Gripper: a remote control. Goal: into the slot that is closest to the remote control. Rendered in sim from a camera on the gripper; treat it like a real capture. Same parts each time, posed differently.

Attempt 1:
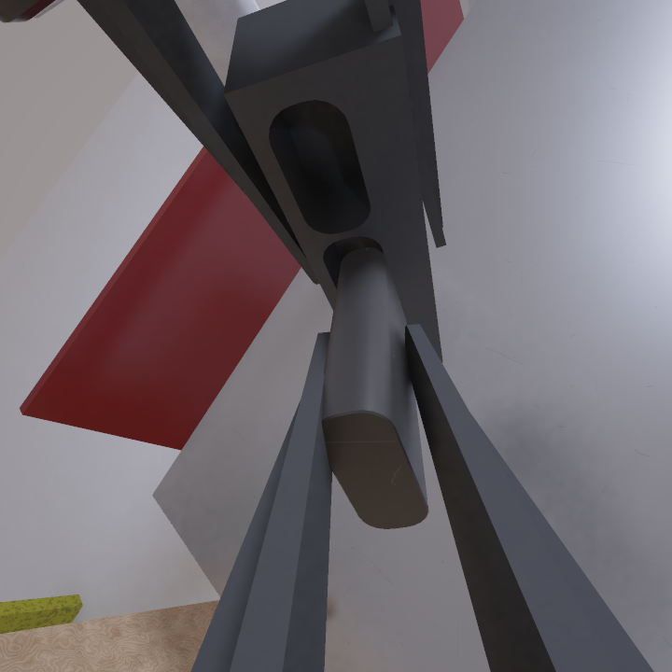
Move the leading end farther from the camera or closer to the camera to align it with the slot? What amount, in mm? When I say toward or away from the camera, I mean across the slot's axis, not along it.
farther, 3.0 mm
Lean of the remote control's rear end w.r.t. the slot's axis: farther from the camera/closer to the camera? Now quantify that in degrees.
closer, 24.1°
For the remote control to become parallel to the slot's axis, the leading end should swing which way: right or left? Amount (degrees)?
left, 3.6°
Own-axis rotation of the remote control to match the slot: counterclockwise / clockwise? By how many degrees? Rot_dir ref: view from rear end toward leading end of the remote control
clockwise, 5.1°
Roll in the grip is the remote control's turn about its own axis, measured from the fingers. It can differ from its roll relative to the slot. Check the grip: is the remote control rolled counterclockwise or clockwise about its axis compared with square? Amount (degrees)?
counterclockwise, 14.3°
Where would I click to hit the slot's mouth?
(360, 278)
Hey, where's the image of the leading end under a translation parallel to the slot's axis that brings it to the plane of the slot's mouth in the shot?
(372, 272)
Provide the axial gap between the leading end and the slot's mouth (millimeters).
12.6 mm

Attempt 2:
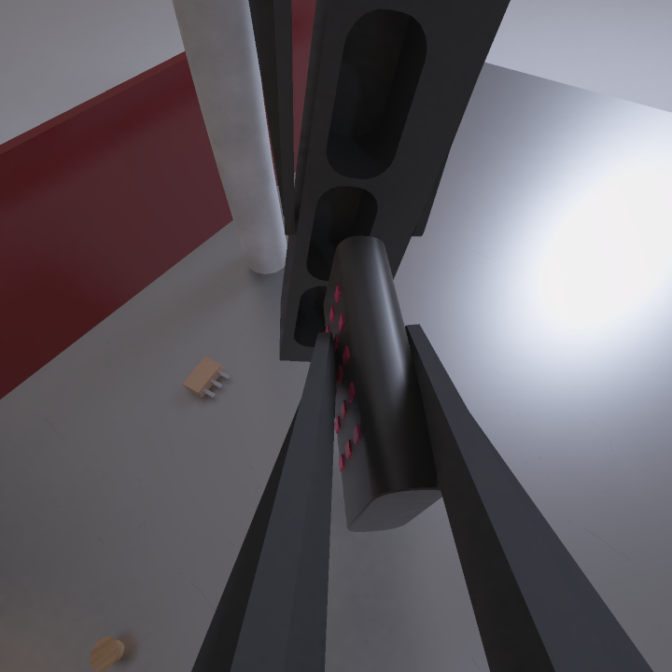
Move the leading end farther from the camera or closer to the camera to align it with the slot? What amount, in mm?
closer, 2.2 mm
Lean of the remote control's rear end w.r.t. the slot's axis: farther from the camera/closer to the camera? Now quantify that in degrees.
farther, 0.9°
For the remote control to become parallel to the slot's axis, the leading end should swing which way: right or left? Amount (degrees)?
right, 1.9°
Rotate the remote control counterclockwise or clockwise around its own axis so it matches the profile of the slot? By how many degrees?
clockwise, 0.9°
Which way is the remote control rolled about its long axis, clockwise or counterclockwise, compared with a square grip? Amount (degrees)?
clockwise, 15.7°
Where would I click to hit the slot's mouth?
(339, 239)
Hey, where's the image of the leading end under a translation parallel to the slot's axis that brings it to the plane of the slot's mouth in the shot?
(347, 242)
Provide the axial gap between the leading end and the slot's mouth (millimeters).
20.6 mm

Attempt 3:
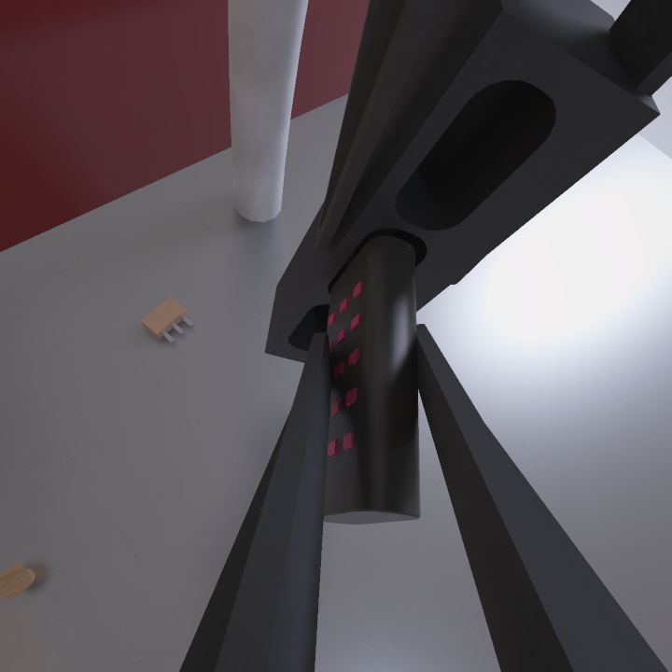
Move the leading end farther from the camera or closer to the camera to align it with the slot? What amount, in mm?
farther, 0.7 mm
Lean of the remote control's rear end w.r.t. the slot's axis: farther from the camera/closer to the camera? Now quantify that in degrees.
closer, 0.2°
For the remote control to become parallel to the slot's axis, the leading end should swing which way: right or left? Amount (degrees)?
right, 0.1°
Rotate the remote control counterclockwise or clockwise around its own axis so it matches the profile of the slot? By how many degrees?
0.0°
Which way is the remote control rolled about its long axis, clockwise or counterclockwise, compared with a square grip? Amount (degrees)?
clockwise, 29.7°
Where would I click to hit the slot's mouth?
(373, 272)
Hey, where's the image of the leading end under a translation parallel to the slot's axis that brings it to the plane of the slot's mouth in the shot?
(369, 271)
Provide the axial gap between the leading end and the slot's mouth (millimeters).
1.0 mm

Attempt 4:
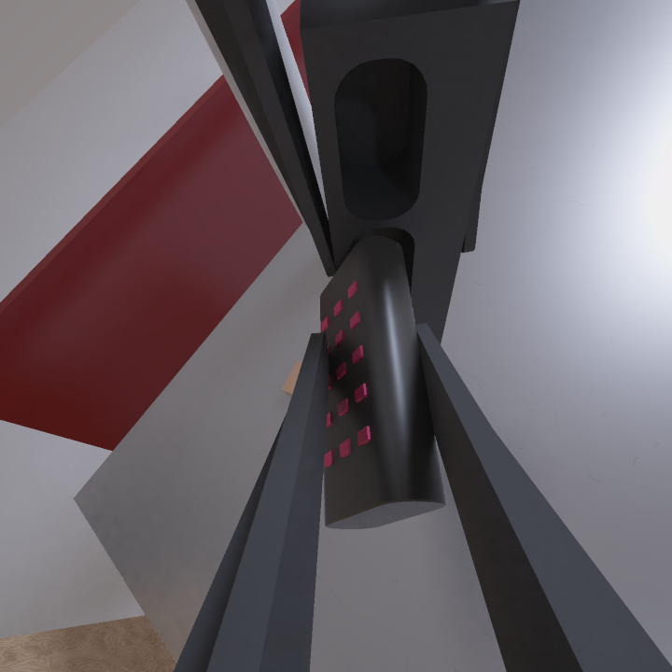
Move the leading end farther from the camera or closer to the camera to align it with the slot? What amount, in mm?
farther, 5.0 mm
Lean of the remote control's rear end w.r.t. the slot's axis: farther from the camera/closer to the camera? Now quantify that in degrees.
0.0°
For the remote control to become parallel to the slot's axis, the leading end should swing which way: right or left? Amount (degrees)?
0.0°
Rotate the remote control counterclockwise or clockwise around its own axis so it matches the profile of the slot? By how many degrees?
counterclockwise, 31.6°
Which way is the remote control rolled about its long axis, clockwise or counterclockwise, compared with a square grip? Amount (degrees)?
clockwise, 31.6°
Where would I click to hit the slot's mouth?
(382, 275)
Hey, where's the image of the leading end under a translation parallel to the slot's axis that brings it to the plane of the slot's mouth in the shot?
(357, 269)
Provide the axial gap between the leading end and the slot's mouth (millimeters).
3.5 mm

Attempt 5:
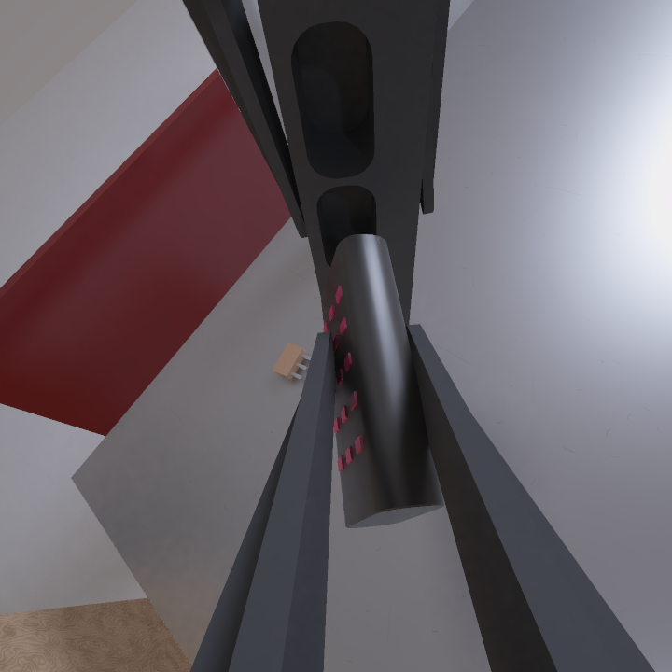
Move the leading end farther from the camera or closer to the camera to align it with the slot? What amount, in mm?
farther, 6.7 mm
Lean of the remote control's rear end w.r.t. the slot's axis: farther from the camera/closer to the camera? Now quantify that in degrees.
farther, 3.3°
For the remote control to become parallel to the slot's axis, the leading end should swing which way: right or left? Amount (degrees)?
right, 3.8°
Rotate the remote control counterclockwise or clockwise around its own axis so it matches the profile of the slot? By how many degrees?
counterclockwise, 18.0°
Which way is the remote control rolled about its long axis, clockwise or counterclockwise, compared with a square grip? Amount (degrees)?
clockwise, 18.1°
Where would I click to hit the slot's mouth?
(348, 233)
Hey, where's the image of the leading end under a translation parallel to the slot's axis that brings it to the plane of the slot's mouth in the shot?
(347, 221)
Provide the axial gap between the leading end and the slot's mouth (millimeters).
28.1 mm

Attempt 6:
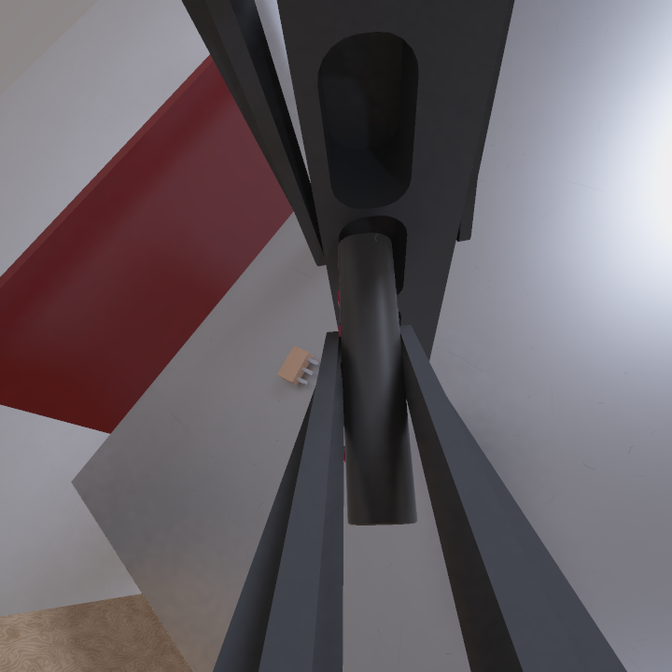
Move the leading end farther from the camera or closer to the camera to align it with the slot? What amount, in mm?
farther, 2.8 mm
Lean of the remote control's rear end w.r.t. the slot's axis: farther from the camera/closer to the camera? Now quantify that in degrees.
farther, 8.1°
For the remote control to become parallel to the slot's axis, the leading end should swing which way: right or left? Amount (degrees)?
left, 1.5°
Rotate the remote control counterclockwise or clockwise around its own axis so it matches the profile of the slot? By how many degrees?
0.0°
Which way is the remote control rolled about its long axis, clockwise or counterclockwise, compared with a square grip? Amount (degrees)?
counterclockwise, 0.1°
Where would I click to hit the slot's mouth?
(373, 265)
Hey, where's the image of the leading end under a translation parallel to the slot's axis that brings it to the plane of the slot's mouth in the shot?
(365, 261)
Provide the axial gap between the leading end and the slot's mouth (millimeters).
3.1 mm
